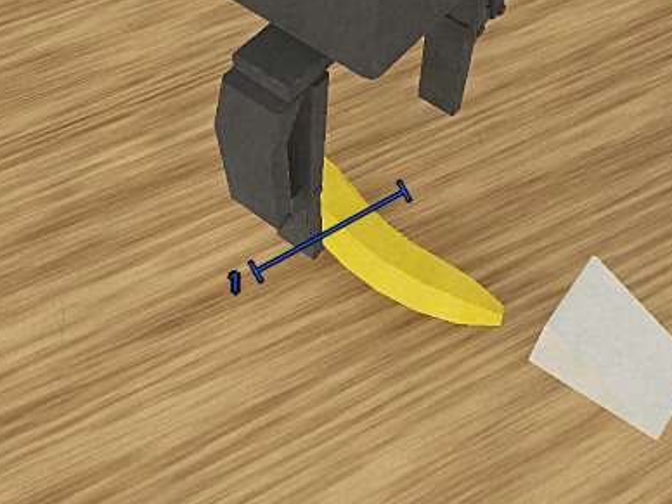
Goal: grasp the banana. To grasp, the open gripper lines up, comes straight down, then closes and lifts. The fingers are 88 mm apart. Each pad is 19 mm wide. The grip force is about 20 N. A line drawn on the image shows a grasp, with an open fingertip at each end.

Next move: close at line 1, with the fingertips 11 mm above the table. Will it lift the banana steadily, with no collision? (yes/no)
yes
